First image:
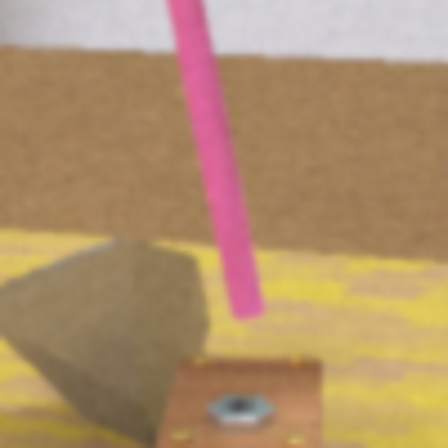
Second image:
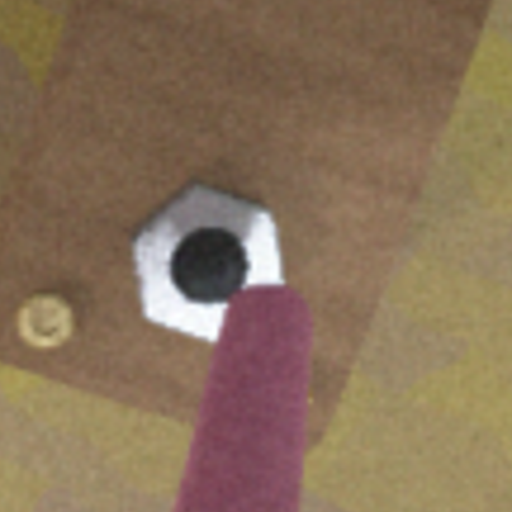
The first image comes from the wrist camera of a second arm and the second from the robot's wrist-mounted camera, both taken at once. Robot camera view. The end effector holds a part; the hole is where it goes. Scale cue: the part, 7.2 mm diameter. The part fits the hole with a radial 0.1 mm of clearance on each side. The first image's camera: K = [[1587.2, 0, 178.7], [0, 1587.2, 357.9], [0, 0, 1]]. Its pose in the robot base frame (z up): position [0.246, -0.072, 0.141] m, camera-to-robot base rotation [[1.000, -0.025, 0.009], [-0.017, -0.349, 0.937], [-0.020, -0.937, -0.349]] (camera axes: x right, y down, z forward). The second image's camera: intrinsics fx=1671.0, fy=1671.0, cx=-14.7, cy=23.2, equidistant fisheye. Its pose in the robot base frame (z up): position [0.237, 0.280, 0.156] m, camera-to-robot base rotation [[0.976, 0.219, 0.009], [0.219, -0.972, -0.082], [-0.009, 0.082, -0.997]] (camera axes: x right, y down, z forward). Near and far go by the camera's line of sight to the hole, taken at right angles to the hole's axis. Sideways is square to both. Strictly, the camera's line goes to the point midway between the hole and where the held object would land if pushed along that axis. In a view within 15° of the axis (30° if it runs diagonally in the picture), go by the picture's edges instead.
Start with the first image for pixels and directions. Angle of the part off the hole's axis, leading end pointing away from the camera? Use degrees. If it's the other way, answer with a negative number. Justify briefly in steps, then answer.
If it were straight, the part would be seen about 71° from end-on
It's seen about 66° from end-on
Its rear end leans 71 - 66 = 5° towards the camera, so its leading end points away from the camera
Answer: 5
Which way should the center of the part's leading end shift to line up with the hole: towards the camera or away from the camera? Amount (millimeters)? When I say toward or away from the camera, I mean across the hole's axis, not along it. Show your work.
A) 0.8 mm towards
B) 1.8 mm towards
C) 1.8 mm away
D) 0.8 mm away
The first image: leading end at [248, 312], hole at [241, 405]
The second image: leading end at [266, 325], hole at [209, 266]
Let g be the gap along the axis, d the offset away from the first image's camera, and s the offset to the right in the first image
s ≈ 1.7 mm
In the first image it looks 20.2 mm out along the axis: 0.93 g + 0.38 d = 20.2
In the second image it looks 6.2 mm out along the axis: 0.26 g - 0.69 d + 0.68 s = 6.2
Solving: g = 21.4 mm, d = 0.8 mm
Answer: A
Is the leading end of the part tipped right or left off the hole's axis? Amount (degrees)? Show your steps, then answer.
Leading end at [248, 312]
50 mm back along its center line: [203, 90]
If it were straight, that would be at [247, 80]
The difference has a component of 43.8 px left
At about 4.93 px/mm, that's 43.8 / 4.93 = 8.9 mm
Its rear end leans asin(8.9 / 50) = 10° that way, so its leading end points right
Answer: 10° right
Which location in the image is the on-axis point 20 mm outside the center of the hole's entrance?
[240, 319]
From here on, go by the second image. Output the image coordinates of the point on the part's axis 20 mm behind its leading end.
[252, 416]
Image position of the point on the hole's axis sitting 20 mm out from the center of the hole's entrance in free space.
[240, 323]
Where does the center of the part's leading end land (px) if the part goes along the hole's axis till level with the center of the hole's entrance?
[230, 264]
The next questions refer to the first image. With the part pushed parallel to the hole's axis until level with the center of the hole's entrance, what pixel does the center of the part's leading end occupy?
[248, 404]
